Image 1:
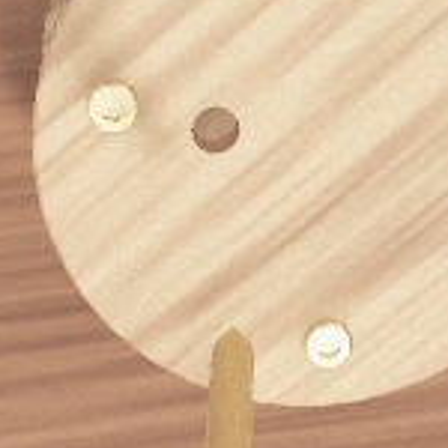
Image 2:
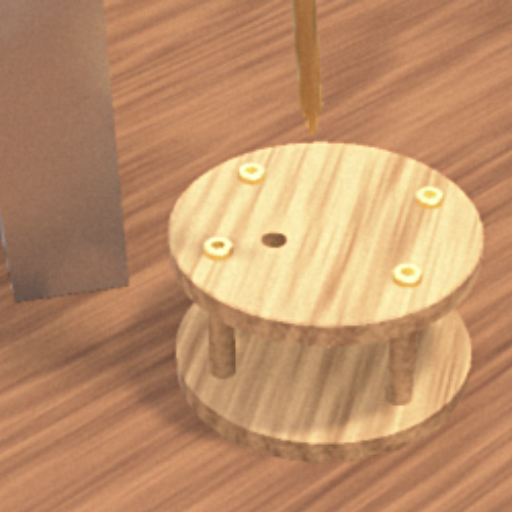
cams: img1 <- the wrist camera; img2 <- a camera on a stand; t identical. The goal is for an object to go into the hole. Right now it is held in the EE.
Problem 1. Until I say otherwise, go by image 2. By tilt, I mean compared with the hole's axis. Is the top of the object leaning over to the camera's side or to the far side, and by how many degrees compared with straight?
To the camera's side, 2 degrees.
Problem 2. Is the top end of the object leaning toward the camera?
Yes
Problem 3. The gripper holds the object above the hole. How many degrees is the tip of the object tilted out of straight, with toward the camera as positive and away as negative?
-2°
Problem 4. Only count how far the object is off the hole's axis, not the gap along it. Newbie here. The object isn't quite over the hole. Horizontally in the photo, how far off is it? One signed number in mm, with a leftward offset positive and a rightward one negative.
-6.6 mm
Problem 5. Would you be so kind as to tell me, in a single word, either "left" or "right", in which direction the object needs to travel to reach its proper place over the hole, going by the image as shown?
left
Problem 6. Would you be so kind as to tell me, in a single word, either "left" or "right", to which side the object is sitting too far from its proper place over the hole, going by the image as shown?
right
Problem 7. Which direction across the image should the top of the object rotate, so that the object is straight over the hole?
Right
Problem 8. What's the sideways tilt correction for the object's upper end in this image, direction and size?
Right, 4°
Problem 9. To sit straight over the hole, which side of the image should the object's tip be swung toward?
Left
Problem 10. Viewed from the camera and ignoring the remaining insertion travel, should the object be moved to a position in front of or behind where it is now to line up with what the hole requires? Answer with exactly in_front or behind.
behind
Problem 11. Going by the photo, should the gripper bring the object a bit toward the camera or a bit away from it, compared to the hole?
A bit away from the camera, 8.3 mm.
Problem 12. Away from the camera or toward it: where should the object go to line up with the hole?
Away from it
